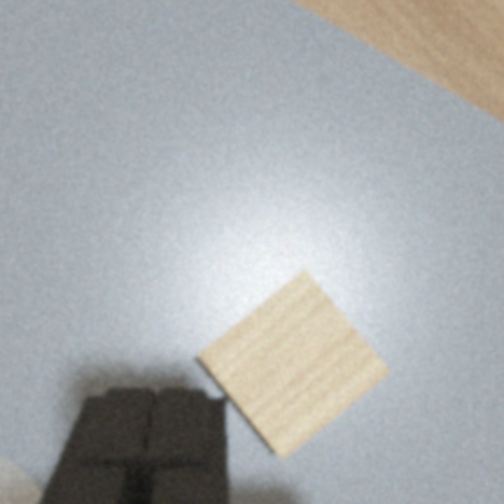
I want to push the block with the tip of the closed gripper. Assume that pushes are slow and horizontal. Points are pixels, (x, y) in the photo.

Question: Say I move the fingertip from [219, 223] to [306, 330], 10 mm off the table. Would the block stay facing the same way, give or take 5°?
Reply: No
